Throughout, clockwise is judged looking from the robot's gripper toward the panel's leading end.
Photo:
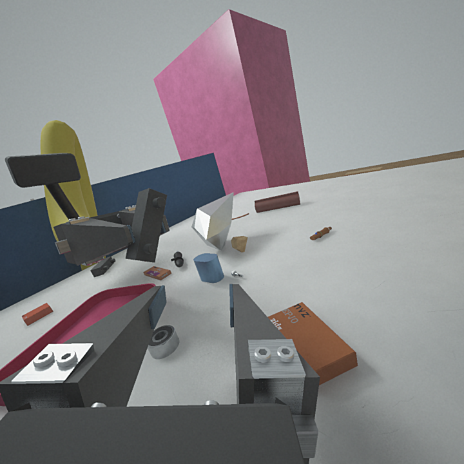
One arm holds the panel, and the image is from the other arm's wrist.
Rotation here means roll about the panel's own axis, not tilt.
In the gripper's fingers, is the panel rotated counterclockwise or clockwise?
Counterclockwise

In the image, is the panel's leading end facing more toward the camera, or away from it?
Toward

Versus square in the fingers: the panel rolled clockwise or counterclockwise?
Counterclockwise
